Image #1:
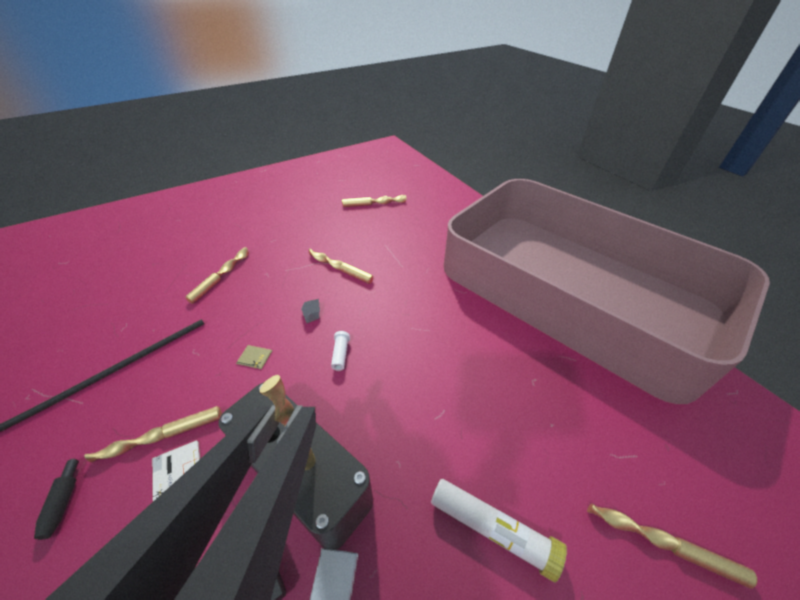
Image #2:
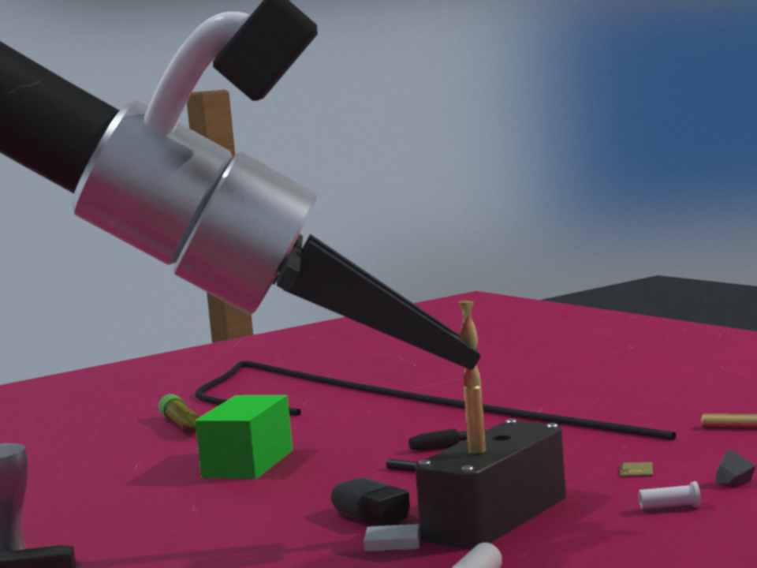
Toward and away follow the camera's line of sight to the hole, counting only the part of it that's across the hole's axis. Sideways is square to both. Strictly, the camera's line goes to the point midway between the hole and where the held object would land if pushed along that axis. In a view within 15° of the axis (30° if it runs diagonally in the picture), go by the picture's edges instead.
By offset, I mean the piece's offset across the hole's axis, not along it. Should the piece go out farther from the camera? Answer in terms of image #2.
Yes
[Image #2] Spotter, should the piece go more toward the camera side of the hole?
No
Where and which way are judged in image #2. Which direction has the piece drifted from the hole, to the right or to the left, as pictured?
It has drifted to the left.
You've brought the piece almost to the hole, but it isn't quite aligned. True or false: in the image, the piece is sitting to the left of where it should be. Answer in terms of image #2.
True
